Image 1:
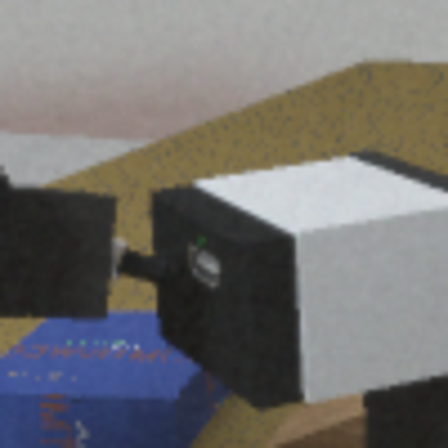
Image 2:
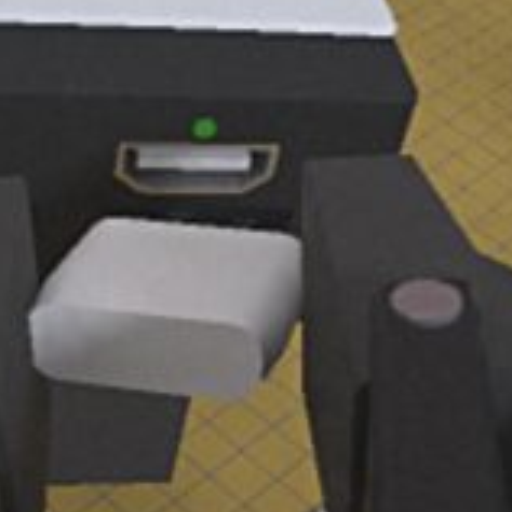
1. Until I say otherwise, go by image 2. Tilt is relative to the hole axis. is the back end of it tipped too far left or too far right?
left
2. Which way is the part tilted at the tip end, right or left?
Right
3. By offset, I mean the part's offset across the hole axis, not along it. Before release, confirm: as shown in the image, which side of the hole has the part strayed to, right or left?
Right
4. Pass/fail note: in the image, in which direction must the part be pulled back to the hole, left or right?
Left
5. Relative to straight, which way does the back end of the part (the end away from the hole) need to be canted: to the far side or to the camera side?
Far side
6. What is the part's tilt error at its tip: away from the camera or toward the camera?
The tip is off by 27° away from the camera.
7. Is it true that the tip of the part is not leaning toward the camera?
Yes
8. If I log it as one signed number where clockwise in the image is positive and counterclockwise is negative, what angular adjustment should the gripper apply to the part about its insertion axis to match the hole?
10°
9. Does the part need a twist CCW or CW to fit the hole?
It needs a 10° twist CW.
